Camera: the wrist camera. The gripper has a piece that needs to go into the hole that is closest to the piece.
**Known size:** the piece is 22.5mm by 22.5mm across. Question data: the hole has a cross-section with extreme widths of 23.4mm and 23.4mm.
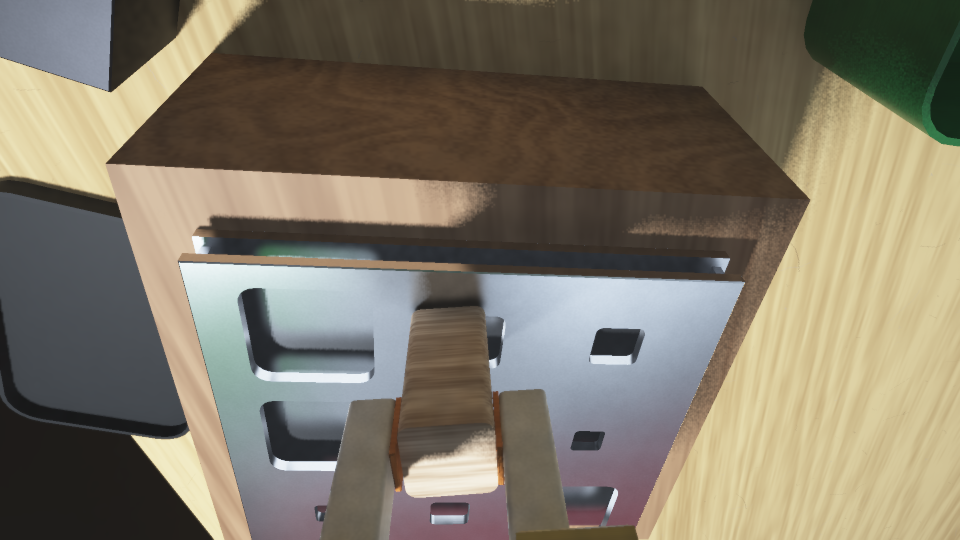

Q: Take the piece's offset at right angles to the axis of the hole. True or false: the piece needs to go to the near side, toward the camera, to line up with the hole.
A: False
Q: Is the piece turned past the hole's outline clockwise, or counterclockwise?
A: counterclockwise
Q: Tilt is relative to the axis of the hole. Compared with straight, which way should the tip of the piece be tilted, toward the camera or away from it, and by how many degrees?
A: Toward the camera, 9°
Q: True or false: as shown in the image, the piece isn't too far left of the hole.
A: False
